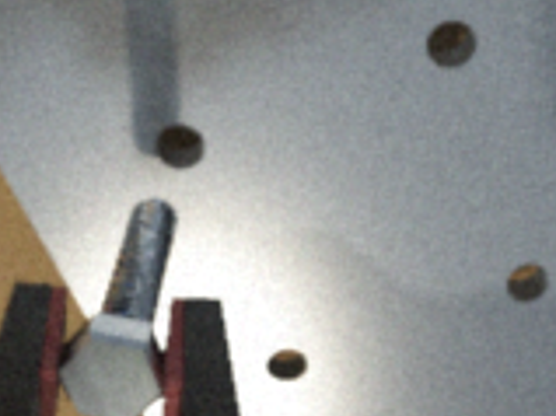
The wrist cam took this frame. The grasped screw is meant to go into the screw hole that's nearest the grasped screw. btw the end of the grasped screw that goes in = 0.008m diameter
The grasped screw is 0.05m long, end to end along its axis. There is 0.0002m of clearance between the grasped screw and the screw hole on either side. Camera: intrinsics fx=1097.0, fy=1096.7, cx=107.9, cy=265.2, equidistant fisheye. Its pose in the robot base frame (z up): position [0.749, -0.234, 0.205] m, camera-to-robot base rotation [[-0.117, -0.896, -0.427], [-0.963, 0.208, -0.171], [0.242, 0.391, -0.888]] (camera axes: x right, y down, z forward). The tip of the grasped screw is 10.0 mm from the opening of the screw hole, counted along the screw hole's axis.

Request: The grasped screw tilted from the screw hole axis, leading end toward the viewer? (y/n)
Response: no

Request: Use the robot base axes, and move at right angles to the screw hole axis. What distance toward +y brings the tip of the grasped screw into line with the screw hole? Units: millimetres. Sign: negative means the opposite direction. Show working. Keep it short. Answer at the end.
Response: Move to the right ≈ 3.4 mm, along [-0.16, -0.94, 0.31]
Move away from the viewer ≈ -8.3 mm, along [-0.98, 0.11, -0.16]
y: 3.4 × -0.94 + -8.3 × 0.11 = -4.1 mm
=> -4.1

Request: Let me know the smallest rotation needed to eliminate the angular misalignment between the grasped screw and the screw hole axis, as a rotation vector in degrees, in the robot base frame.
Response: [3, -7, 3]

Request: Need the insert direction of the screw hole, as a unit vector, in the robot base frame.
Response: [0.12, -0.33, -0.94]

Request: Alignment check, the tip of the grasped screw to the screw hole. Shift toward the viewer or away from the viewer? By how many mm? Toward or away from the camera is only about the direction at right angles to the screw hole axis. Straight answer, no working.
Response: toward, 8.3 mm

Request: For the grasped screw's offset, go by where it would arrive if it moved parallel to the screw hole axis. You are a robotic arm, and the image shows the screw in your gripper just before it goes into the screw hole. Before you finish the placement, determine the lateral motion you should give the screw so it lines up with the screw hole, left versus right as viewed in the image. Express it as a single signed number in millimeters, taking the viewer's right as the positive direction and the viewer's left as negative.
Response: +3.4 mm

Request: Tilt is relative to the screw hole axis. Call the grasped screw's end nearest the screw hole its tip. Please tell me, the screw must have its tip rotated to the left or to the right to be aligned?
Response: To the left.

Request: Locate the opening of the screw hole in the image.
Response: (180,147)

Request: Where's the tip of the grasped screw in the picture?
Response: (154,219)

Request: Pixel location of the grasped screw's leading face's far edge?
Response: (152,240)

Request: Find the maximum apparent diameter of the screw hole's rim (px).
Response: 50 px

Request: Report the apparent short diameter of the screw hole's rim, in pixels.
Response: 45 px

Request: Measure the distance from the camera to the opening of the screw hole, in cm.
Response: 18.2 cm

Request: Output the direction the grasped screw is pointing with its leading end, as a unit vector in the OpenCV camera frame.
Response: [0.14, -0.43, 0.89]

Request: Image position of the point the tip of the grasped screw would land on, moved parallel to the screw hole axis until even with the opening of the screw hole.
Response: (156,189)
